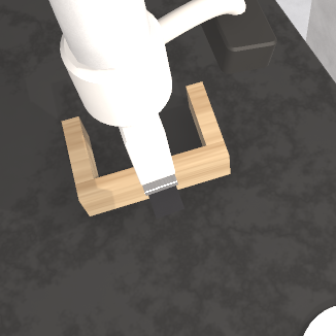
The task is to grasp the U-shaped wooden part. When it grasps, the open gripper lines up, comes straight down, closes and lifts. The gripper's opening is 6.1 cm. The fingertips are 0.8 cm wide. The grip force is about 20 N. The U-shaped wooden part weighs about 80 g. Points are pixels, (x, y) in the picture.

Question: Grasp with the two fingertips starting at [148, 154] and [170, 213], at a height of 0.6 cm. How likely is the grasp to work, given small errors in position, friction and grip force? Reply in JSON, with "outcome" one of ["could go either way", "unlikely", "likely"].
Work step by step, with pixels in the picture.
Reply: Way in: clear.
The fingers overlap it by 2.9 cm from their tips.
Width at the pads: 1.5 cm
Once gripped, the pads press on it head-on.
Weight: about 80 g
Center of mass: [150, 159], 1.9 cm horizontally from the middle of where it's gripped
The pads can hold that.
Answer: {"outcome": "likely"}
